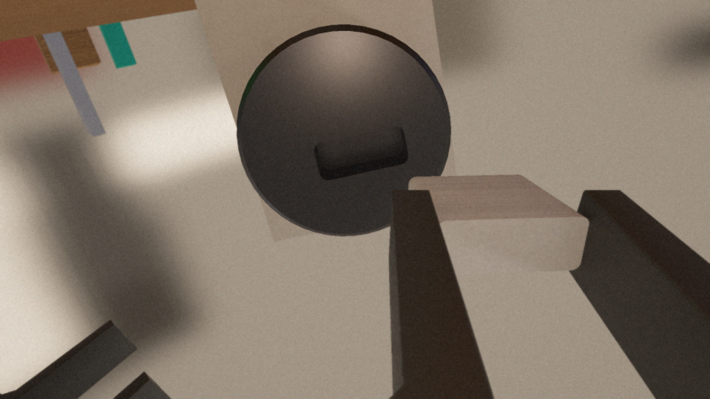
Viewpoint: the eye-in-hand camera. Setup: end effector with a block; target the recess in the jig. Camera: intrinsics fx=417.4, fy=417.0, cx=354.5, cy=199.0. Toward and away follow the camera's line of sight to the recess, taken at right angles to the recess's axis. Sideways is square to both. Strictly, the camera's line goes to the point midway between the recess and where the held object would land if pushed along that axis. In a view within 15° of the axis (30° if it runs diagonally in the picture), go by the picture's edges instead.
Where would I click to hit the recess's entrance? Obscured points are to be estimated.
(361, 153)

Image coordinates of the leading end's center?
(465, 197)

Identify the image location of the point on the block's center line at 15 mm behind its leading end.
(488, 222)

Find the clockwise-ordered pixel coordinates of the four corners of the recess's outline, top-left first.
(311, 145), (402, 124), (409, 162), (321, 182)

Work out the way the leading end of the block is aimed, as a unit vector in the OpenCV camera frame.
[-0.07, -0.35, 0.93]

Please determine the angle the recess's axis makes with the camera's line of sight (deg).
15.0

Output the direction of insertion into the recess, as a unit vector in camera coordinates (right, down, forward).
[-0.02, -0.36, 0.93]

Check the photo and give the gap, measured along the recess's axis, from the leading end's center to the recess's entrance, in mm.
40.1

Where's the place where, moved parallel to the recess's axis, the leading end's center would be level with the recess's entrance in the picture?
(432, 154)

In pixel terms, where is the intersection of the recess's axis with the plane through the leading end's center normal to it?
(367, 197)

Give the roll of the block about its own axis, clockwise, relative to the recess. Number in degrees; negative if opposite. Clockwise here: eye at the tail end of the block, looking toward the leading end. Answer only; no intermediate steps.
12.6

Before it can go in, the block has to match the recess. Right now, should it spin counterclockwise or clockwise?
counterclockwise

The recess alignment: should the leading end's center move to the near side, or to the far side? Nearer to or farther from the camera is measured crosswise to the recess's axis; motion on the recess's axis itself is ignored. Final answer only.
Near side

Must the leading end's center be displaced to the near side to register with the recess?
Yes

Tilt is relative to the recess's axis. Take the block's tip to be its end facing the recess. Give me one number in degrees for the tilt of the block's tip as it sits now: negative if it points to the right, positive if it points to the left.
+2.7°

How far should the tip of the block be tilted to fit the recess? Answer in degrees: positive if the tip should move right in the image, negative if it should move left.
+2.7°
